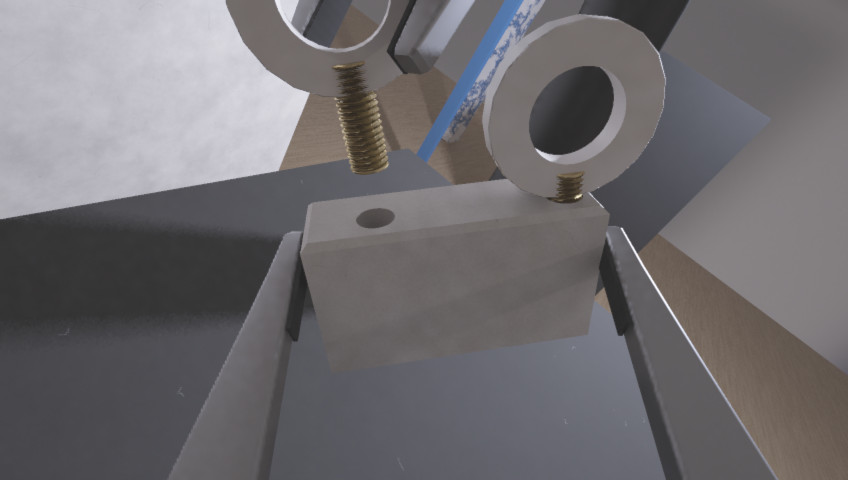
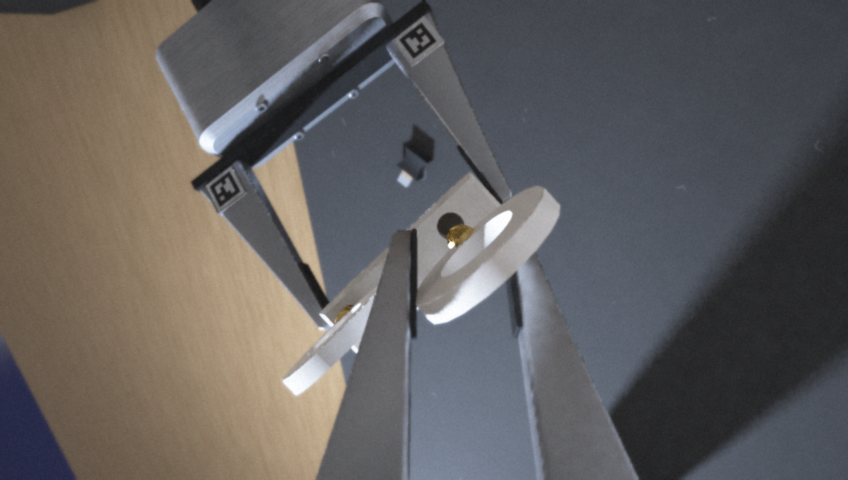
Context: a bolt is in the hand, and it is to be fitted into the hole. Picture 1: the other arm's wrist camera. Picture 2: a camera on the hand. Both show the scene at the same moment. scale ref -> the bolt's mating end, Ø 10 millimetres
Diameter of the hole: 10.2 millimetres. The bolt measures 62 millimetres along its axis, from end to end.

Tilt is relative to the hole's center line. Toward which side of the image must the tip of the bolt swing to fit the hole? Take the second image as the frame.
Right

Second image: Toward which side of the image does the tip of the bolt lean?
Left

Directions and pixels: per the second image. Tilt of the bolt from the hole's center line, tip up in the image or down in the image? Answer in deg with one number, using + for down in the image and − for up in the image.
0

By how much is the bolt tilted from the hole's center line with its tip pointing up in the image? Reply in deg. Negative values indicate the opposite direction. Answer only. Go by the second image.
0

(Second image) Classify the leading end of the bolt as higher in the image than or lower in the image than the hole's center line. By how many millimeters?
3.6 mm lower

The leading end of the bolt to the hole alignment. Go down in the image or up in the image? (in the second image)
up
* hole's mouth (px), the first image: (375, 217)
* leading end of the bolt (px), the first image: (370, 167)
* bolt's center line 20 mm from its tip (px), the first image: (353, 88)
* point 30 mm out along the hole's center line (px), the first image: (359, 104)
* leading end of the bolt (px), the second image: (460, 238)
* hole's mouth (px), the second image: (450, 226)
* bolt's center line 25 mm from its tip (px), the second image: (472, 246)
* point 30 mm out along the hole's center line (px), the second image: (454, 231)
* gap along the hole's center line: 12.3 mm
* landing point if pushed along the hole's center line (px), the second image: (458, 235)
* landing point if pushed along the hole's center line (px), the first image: (376, 209)

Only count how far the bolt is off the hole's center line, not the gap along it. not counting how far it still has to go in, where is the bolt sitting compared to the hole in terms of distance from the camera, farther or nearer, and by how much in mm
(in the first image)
farther, 4.6 mm

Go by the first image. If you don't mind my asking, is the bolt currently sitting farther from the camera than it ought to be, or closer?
farther
